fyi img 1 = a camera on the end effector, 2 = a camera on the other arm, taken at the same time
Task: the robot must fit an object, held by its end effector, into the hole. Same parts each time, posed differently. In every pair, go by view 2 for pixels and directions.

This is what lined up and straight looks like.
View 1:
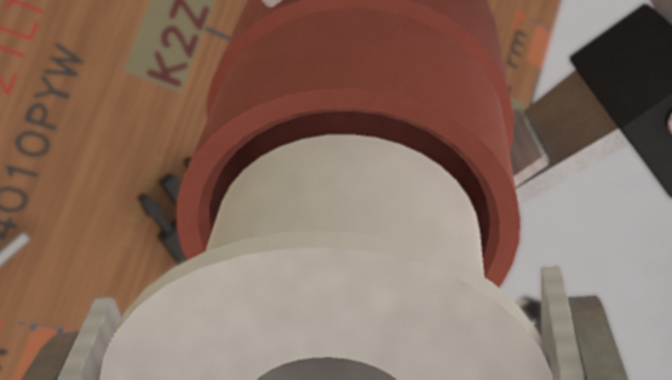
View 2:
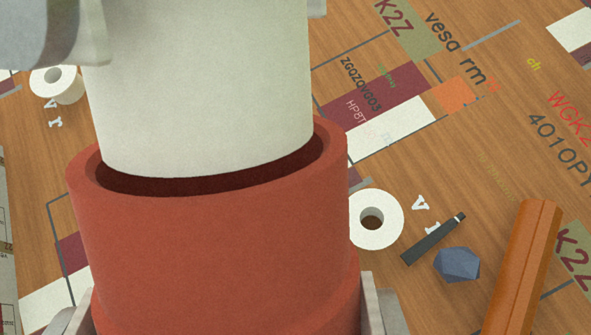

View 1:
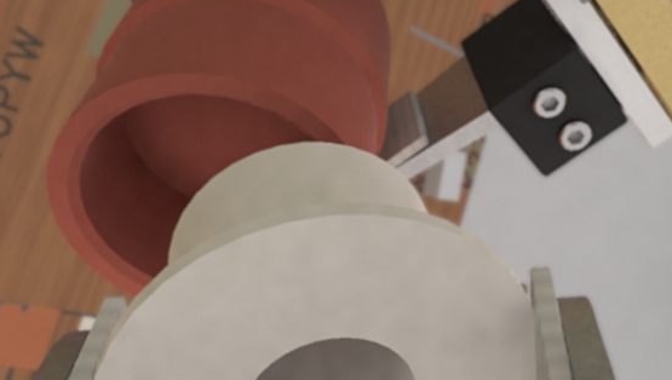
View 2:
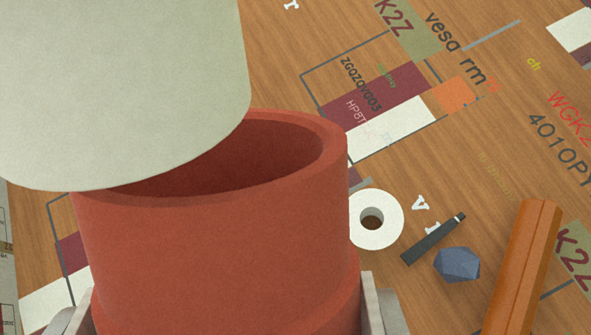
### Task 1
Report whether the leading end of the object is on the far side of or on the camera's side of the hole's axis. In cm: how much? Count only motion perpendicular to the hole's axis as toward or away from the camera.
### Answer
0.83 cm to the camera's side
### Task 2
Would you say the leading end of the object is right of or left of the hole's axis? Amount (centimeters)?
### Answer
1.07 cm left
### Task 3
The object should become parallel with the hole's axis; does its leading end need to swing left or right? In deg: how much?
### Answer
5° left
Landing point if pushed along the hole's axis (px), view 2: (140, 175)
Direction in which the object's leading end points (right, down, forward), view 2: [0.08, 0.79, 0.61]

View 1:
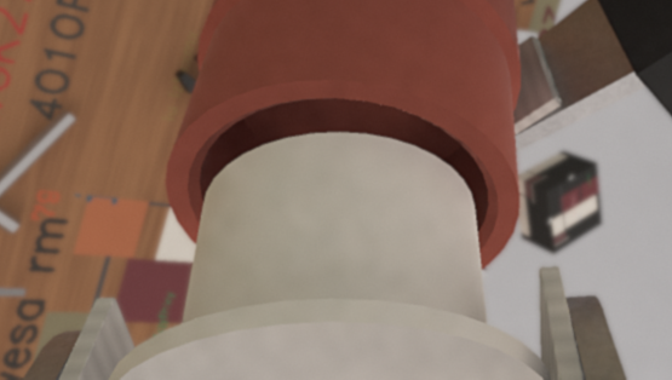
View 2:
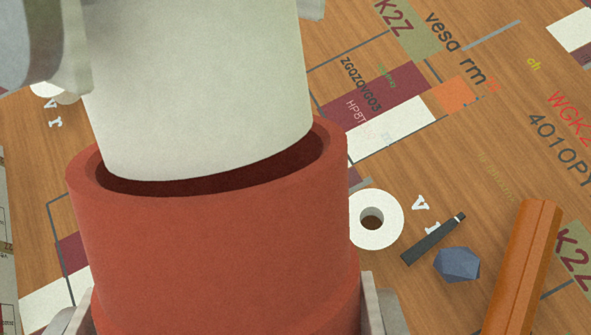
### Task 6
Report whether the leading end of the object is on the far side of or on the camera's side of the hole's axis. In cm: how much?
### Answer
0.02 cm to the far side
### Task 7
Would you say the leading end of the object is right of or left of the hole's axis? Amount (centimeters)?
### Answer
0.01 cm right
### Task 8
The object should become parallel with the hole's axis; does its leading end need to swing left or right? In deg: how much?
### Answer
5° left
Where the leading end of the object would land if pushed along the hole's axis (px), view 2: (212, 143)
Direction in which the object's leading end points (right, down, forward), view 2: [0.15, 0.91, 0.39]

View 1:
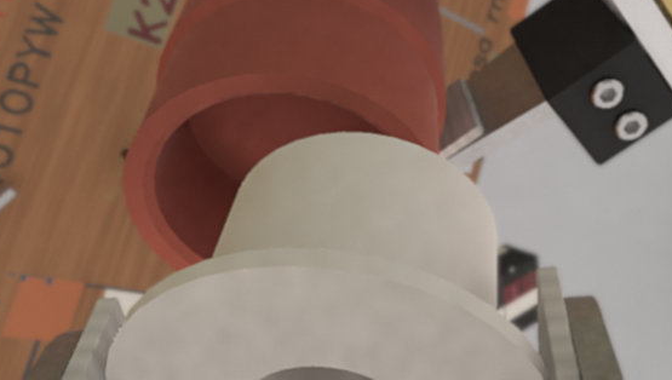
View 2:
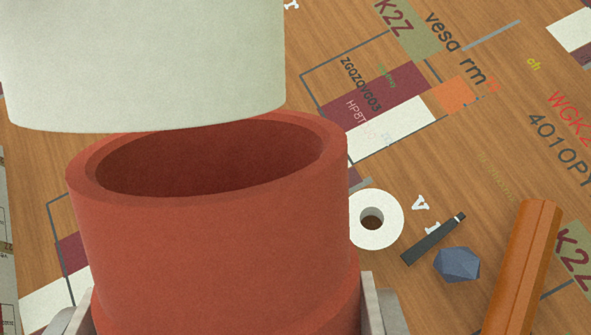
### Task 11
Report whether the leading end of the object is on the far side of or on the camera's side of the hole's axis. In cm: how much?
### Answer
1.03 cm to the camera's side
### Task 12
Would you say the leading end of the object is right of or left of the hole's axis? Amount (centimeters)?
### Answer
0.63 cm left
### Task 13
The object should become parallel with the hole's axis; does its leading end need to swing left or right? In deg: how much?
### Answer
4° right
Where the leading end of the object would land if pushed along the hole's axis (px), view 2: (171, 175)
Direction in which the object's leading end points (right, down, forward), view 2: [0.02, 0.95, 0.30]

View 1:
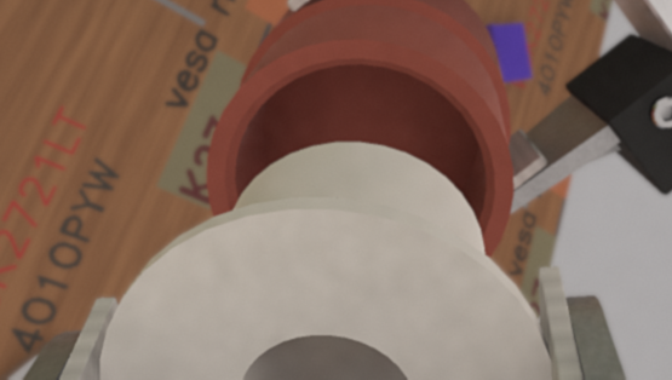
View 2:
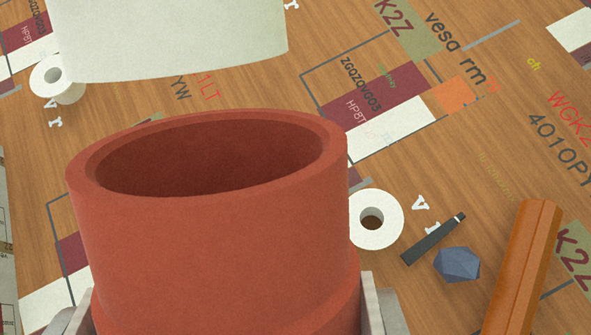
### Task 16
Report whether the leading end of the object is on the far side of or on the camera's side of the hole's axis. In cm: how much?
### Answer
0.23 cm to the far side
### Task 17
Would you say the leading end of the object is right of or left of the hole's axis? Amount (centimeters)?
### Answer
0.25 cm left
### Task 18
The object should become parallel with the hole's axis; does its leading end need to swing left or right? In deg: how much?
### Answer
2° left
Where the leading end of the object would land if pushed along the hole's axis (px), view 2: (195, 142)
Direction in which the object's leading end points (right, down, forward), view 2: [0.11, 0.94, 0.33]
